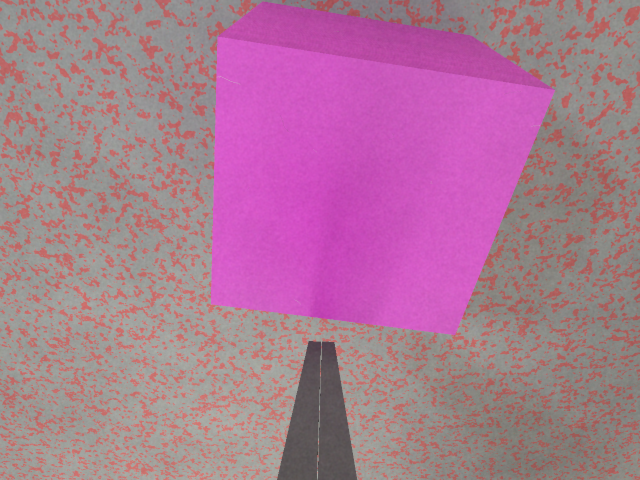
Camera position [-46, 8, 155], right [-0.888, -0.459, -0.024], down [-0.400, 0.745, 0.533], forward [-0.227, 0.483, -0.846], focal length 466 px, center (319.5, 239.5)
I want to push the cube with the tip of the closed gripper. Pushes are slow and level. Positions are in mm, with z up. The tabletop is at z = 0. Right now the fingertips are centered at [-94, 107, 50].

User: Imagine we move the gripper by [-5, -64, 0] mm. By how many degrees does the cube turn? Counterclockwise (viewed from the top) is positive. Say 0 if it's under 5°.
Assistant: 41

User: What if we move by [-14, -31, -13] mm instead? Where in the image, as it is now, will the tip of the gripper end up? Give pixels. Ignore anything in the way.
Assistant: [408, 280]

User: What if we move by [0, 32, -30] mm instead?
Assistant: [286, 352]
